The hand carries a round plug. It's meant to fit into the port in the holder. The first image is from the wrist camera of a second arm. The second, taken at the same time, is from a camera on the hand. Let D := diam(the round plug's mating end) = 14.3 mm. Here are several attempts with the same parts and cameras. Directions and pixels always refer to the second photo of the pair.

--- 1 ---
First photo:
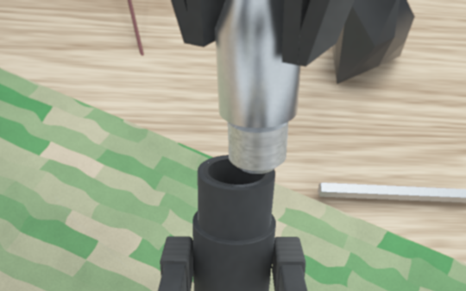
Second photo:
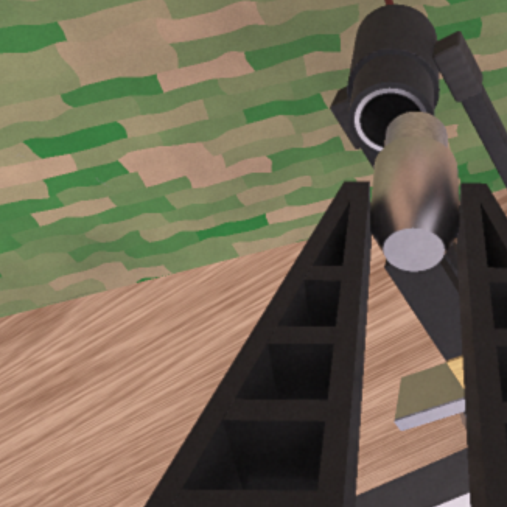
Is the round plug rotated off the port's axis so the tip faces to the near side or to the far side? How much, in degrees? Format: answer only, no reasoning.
6° to the near side
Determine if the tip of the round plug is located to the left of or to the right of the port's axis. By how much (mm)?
6.0 mm right
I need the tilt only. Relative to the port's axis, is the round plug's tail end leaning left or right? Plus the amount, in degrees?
0°
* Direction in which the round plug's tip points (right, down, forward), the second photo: [0.01, -0.68, 0.73]
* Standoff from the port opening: 4.1 mm

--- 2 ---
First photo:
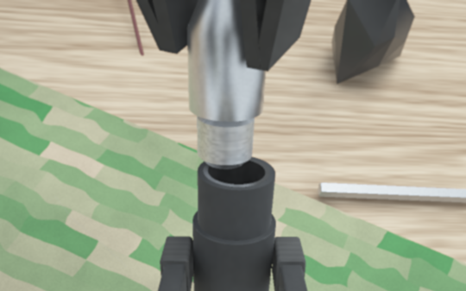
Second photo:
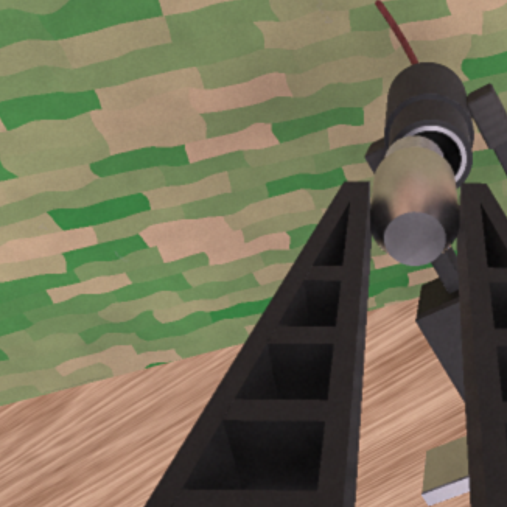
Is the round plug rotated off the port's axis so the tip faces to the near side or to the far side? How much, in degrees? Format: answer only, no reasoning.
0°
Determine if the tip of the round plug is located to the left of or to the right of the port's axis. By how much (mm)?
3.9 mm left
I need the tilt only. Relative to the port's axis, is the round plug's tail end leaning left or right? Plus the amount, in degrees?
0°
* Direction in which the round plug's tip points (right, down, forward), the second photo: [-0.01, -0.47, 0.89]
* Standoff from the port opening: 1.8 mm

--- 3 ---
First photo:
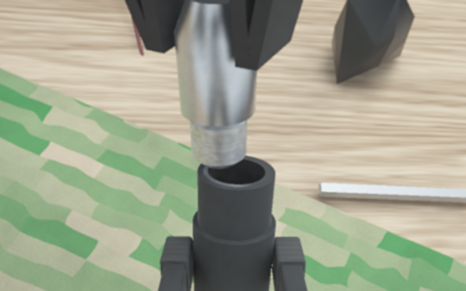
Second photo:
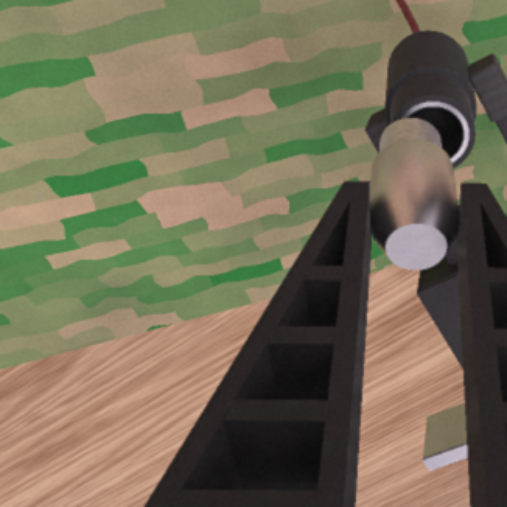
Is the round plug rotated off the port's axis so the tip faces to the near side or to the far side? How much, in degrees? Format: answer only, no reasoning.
7° to the near side
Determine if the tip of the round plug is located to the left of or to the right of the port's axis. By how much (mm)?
5.3 mm left
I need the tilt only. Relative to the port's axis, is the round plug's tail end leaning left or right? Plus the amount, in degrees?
1° right
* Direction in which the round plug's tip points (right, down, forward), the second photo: [-0.04, -0.63, 0.78]
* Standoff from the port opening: 2.3 mm

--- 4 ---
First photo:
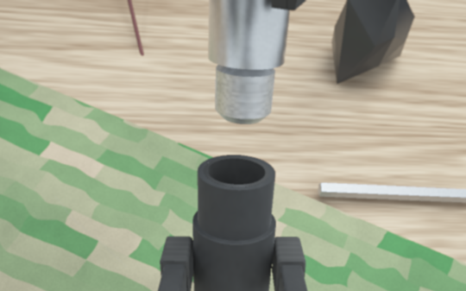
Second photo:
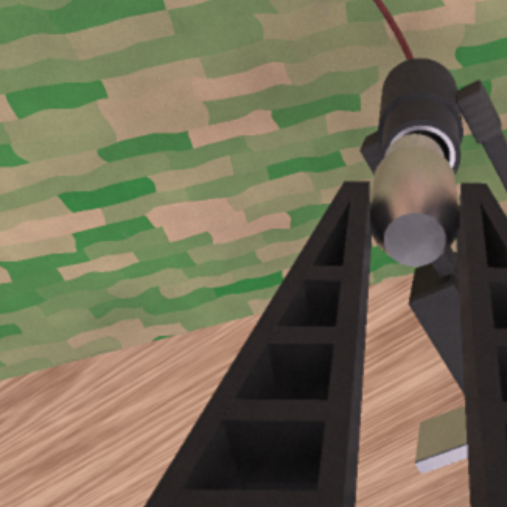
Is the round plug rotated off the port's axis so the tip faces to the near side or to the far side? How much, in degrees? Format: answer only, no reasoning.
2° to the far side
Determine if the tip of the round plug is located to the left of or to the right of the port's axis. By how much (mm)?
1.7 mm left
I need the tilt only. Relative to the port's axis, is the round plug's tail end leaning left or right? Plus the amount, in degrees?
0°
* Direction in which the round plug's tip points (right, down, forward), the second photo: [-0.01, -0.48, 0.88]
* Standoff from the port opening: 12.3 mm
